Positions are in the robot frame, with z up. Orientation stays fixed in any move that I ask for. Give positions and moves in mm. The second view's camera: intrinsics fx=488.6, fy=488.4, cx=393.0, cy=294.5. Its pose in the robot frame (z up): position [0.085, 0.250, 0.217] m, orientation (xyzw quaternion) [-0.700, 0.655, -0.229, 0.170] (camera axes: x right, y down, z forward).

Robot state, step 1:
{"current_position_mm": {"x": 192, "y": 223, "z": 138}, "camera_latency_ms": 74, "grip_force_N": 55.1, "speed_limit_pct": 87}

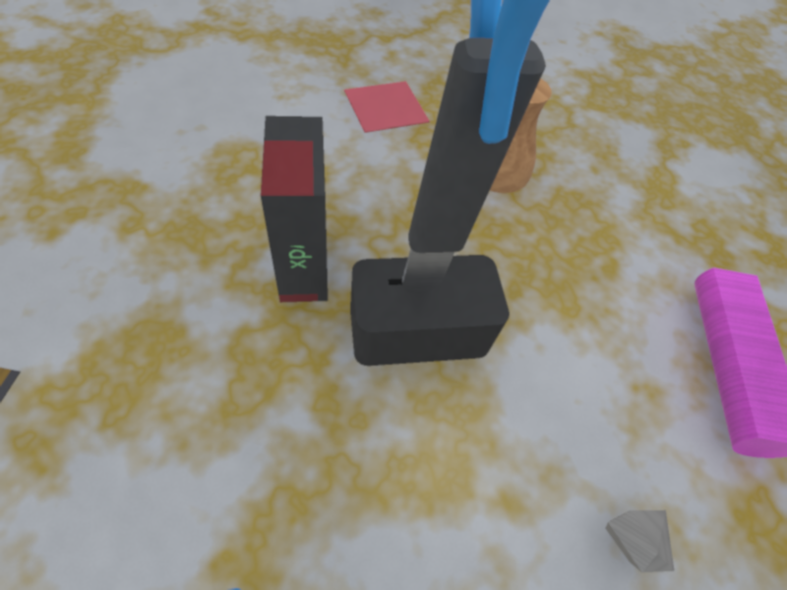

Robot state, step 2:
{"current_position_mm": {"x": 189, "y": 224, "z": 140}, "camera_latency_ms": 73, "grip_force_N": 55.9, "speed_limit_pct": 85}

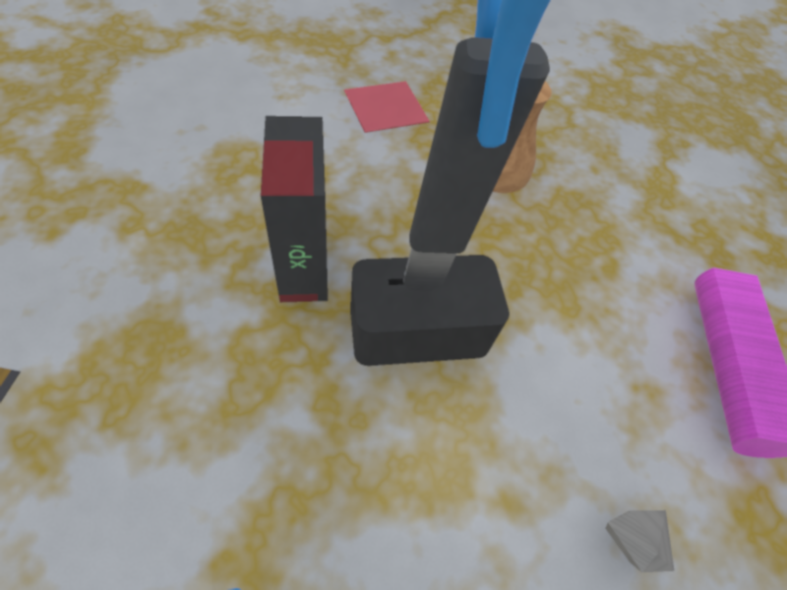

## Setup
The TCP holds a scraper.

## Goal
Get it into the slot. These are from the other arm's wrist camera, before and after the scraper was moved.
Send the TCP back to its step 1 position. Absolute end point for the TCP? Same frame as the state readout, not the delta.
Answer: {"x": 192, "y": 223, "z": 138}
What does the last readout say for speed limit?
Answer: 85%
